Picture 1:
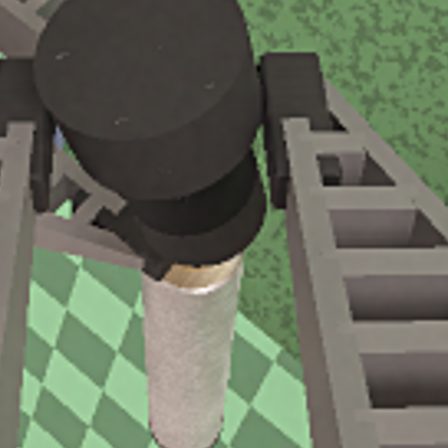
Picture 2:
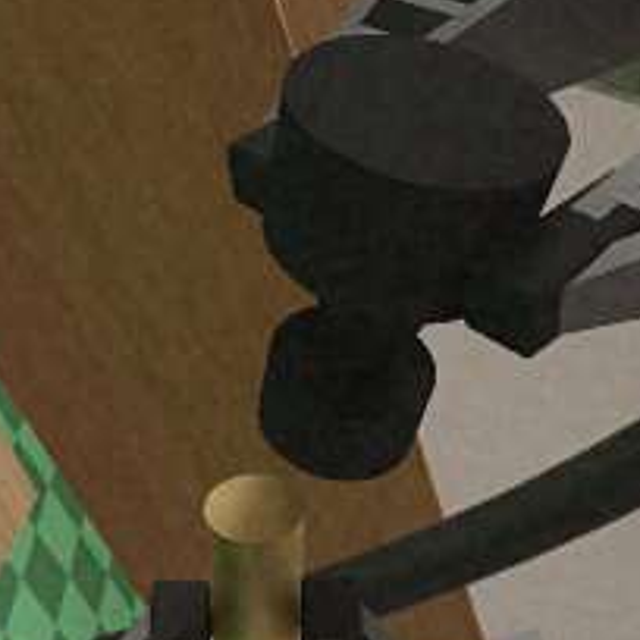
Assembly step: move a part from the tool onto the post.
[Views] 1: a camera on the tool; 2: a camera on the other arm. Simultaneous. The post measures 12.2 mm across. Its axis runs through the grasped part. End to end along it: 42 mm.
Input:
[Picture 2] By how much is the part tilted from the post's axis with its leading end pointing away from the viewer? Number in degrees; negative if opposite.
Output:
+9

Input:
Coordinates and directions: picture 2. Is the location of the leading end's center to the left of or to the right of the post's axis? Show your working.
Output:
Leading end at (335,421), post at (254,507)
Gap along the axis ≈ 6.4 mm
Pushed straight on, it lands at (333,460)
Its miss has a component of 77.2 px to the right
Scale that way ≈ 7.98 px/mm
Offset = 77.2 / 7.98 = 9.7 mm
Answer: right

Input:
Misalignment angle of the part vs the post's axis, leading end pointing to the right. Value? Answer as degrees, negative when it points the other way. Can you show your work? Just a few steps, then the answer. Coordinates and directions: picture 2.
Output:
Leading end at (335,421)
30 mm back along its center line: (394,216)
If it were straight, that would be at (349,190)
The difference has a component of 43.4 px to the right
At about 9.96 px/mm, that's 43.4 / 9.96 = 4.4 mm
Its rear end leans asin(4.4 / 30) = 8° that way, so its leading end points to the left
Answer: -8

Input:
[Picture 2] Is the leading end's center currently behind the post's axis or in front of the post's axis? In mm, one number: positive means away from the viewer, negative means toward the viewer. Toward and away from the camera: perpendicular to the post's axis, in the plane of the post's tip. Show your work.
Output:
Picture 2: leading end at (335,421), post at (254,507)
Picture 1: leading end at (202,206), post at (195,153)
Let g be the gap along the axis, d the offset away from picture 2's camera, and s the offset to the right in picture 2
s ≈ 9.7 mm
In picture 2 it looks 10.6 mm out along the axis: 0.73 g + 0.69 d - 0.04 s = 10.6
In picture 1 it looks -8.0 mm out along the axis: 0.52 g - 0.52 d - 0.68 s = -8.0
Solving: g = 6.4 mm, d = 9.1 mm
Answer: +9.1
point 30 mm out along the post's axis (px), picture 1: (199,42)
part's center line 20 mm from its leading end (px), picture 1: (175,139)
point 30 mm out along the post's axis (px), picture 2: (251,289)
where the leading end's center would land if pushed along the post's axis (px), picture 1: (201,226)

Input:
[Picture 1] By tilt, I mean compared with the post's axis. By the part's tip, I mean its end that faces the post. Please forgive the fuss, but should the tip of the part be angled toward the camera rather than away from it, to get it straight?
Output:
Yes
